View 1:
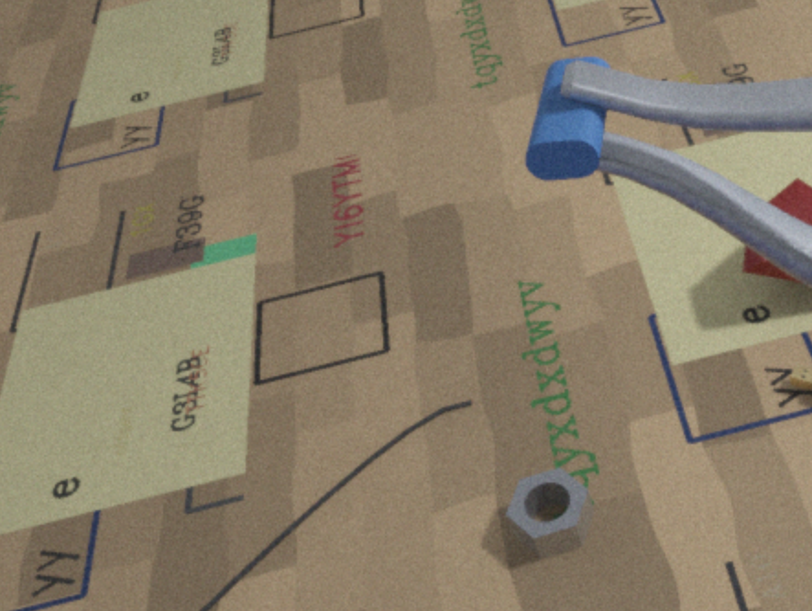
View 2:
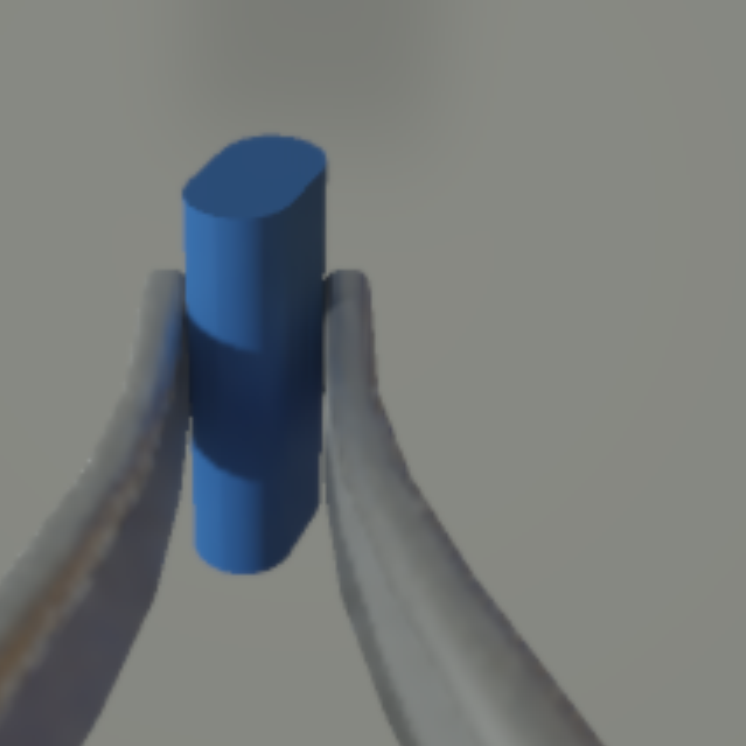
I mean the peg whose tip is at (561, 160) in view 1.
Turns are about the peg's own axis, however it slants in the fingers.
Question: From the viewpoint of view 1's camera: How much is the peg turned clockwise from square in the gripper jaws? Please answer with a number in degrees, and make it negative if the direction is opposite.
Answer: -23
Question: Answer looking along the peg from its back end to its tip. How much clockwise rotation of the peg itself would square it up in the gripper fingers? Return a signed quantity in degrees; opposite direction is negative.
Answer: -23
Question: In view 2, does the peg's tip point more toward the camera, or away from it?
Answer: away
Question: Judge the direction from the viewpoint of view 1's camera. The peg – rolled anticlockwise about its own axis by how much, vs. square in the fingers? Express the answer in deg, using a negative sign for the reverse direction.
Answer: 23
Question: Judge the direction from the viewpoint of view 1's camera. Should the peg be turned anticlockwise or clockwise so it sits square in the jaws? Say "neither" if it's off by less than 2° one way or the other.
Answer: clockwise
